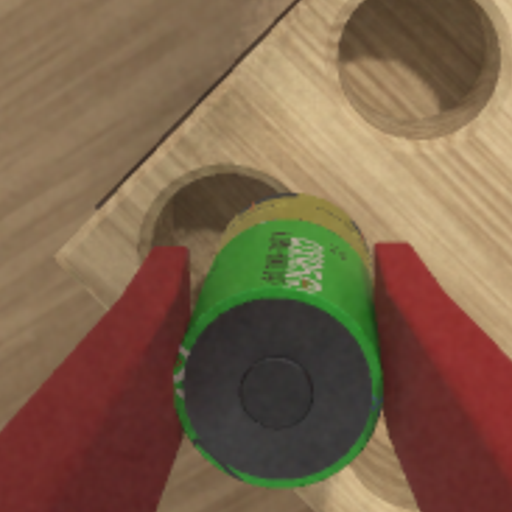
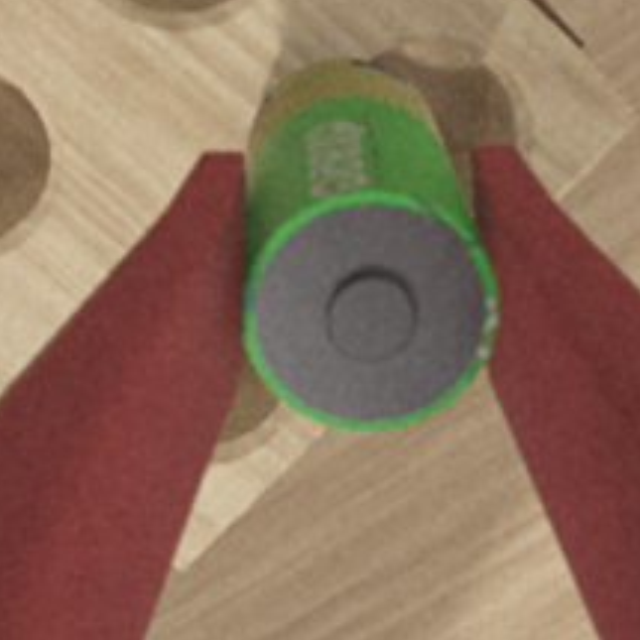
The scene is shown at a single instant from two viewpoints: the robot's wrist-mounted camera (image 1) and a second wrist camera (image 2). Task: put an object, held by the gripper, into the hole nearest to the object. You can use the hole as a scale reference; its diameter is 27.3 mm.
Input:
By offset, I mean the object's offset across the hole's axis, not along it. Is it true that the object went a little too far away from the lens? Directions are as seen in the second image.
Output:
No
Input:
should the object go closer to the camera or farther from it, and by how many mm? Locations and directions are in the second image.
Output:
farther from the camera, 3.9 mm
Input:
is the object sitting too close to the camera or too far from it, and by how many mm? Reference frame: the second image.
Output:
too close to the camera, 3.9 mm
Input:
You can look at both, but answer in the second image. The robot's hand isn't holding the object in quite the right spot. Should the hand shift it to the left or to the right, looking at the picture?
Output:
It should shift it to the right.
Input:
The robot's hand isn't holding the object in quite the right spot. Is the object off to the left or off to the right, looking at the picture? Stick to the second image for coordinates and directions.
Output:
It's off to the left.
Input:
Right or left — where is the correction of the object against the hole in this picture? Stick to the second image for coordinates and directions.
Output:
Right
